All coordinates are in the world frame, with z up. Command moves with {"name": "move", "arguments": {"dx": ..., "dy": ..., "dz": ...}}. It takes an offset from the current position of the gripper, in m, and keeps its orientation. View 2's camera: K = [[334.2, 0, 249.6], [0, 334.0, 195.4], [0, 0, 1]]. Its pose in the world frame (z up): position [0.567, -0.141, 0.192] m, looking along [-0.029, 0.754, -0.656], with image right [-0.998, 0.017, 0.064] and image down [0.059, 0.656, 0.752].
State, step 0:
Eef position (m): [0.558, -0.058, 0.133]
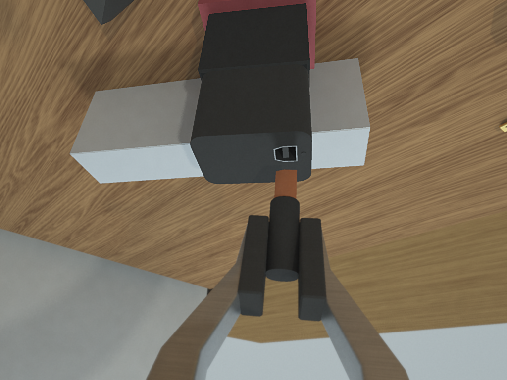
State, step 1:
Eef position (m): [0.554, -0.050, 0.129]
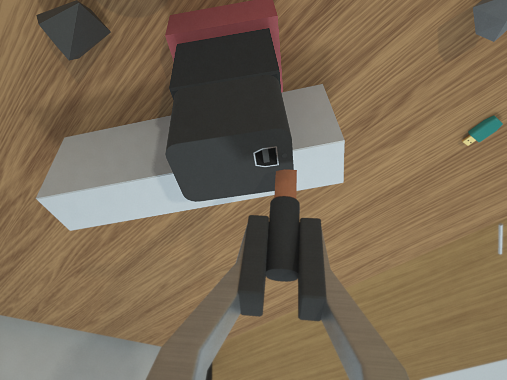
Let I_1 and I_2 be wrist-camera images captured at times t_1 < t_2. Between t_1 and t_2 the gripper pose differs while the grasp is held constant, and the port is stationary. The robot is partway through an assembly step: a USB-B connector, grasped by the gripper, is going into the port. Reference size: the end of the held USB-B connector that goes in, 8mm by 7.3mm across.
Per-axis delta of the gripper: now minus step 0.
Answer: [-0.004, 0.008, -0.004]
